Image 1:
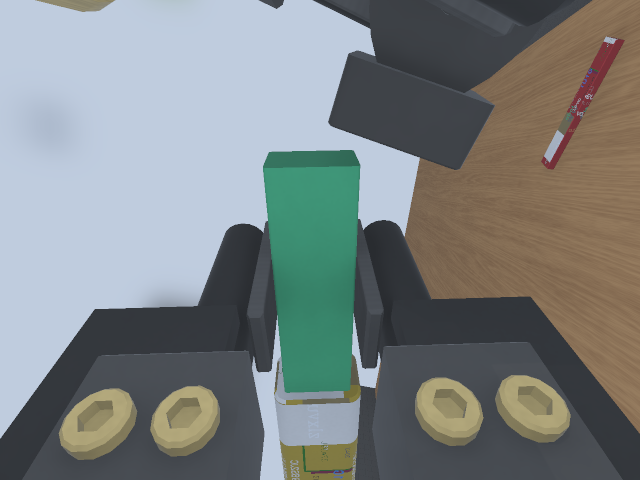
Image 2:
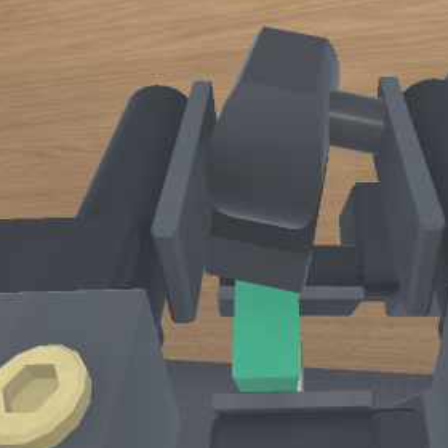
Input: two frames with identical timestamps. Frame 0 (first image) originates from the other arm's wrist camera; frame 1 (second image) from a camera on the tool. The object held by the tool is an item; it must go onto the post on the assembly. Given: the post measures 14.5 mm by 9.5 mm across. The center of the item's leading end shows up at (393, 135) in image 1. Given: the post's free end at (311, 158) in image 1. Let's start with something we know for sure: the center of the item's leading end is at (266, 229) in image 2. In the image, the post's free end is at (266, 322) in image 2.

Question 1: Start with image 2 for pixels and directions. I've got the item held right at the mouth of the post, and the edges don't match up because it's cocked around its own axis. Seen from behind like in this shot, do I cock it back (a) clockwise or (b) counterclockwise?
b

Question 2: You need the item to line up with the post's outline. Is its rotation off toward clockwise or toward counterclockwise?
It's off toward clockwise.

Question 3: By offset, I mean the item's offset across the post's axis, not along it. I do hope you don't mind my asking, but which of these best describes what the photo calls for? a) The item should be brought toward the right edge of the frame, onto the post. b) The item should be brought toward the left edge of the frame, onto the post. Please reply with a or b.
b

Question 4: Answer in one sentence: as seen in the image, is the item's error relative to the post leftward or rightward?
Its error is rightward.

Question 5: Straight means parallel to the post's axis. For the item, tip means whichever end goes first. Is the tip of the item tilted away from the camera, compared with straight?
No

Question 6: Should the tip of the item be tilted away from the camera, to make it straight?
Yes

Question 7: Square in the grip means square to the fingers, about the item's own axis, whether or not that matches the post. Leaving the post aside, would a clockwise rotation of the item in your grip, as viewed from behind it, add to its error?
Yes

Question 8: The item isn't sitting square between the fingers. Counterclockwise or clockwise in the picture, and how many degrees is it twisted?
Clockwise, 11°

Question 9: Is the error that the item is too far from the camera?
Yes
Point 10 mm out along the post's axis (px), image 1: (309, 89)
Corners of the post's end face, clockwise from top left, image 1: (268, 151), (353, 149), (360, 166), (262, 168)
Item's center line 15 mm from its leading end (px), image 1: (438, 26)
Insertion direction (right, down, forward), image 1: [0.01, 0.87, 0.48]
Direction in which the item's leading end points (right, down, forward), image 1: [-0.28, 0.79, 0.54]
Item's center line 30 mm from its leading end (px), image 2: (285, 69)
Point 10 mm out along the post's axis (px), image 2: (264, 304)
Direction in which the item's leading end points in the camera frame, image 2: [-0.12, 0.77, 0.63]
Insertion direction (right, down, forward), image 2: [-0.03, 0.55, 0.83]
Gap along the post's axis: 3.2 mm
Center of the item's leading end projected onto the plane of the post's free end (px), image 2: (266, 237)
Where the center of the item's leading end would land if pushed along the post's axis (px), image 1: (391, 156)
